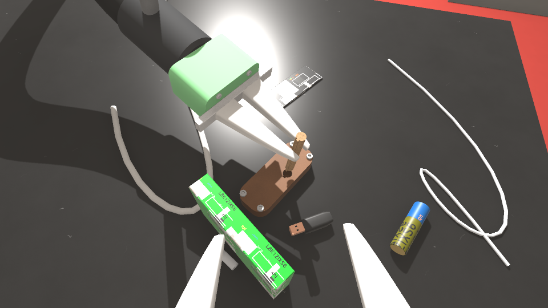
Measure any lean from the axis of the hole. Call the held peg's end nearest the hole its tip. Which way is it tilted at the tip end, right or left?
left
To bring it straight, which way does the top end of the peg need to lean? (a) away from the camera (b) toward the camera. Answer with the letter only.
a
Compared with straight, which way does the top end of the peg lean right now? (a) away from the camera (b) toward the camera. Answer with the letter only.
b
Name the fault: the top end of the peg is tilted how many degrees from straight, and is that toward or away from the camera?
4 degrees toward the camera
